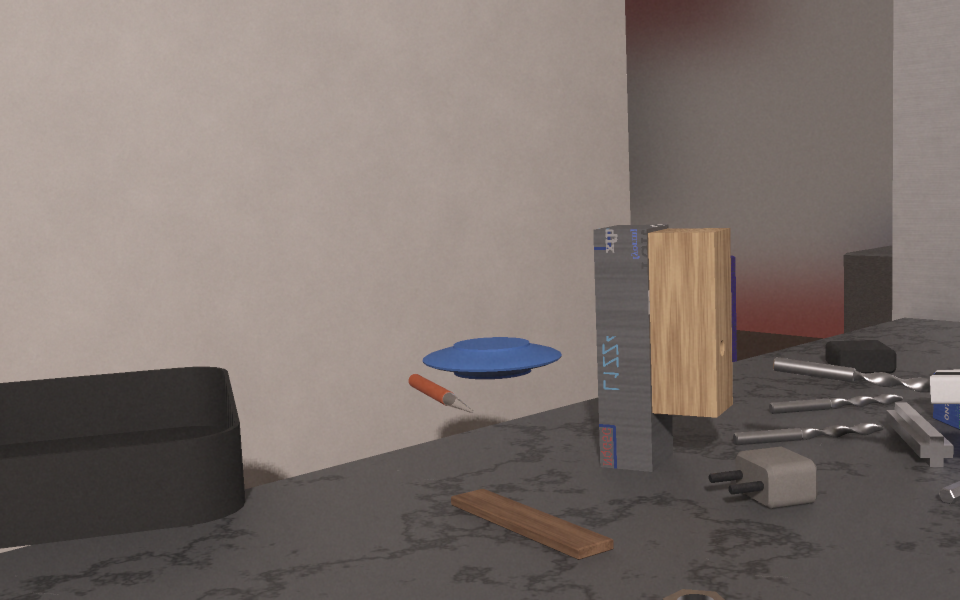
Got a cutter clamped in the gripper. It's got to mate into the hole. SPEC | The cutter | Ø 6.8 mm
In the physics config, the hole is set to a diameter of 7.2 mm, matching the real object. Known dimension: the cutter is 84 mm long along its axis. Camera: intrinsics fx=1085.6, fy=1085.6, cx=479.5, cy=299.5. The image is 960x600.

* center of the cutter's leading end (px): x=774, y=363
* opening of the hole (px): x=722, y=348
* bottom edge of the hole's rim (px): x=722, y=355
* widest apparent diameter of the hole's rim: 14 px
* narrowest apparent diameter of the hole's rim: 4 px
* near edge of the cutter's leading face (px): x=773, y=363
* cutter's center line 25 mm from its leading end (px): x=826, y=371
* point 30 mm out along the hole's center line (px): x=783, y=350
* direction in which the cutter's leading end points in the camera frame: [-0.90, -0.12, 0.41]
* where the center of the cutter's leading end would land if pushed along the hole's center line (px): x=724, y=361
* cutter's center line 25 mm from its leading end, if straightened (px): x=826, y=366
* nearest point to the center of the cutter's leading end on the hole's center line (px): x=772, y=350
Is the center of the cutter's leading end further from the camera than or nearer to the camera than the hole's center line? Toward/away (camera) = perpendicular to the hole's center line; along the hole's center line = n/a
further
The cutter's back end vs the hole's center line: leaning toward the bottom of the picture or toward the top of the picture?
down
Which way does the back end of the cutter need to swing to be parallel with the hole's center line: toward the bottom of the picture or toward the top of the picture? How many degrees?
6° up
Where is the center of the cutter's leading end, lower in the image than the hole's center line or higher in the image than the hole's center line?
lower
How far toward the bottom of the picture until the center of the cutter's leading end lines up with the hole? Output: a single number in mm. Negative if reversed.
-6.7
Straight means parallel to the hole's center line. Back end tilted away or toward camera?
away
